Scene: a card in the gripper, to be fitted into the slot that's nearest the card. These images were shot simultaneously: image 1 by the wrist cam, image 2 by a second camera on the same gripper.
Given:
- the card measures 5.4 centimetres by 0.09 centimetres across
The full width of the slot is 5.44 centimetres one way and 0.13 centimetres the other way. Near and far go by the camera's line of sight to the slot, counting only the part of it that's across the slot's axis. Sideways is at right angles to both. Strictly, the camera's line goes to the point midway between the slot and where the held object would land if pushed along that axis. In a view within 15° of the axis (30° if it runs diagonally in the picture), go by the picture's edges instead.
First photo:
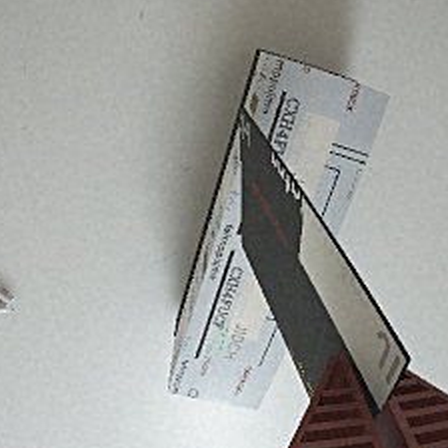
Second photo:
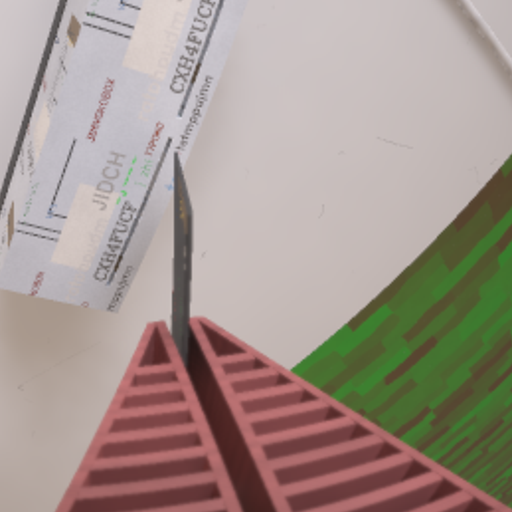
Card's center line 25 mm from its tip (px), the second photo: (176, 271)
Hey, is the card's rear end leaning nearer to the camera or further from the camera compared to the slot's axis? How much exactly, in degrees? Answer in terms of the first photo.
20° further
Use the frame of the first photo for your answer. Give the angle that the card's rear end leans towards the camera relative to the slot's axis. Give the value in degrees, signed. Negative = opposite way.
-20
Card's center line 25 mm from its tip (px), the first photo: (269, 233)
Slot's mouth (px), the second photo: (138, 217)
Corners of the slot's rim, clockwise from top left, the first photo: (282, 93), (285, 94), (241, 232), (237, 231)
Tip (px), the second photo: (175, 245)
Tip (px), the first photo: (242, 182)
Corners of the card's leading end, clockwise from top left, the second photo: (174, 156), (177, 156), (173, 327), (170, 327)
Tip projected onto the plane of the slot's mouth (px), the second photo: (161, 215)
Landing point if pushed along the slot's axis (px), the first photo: (239, 166)
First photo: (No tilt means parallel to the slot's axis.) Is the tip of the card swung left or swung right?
It's swung left.
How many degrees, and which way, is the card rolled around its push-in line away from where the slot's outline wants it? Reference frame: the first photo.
20° counterclockwise.
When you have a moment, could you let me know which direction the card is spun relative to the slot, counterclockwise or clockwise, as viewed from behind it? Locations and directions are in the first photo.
Counterclockwise
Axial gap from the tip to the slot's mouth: 17.6 mm
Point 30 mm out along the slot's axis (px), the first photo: (269, 194)
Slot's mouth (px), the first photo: (261, 165)
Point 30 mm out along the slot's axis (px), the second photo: (160, 271)
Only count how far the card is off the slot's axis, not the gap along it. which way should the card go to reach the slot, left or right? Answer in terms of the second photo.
left
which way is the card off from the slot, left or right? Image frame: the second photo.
right
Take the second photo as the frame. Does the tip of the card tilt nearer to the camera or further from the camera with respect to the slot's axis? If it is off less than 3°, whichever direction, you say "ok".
Further
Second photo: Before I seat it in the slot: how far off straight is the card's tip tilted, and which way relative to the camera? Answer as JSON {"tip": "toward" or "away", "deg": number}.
{"tip": "away", "deg": 22}
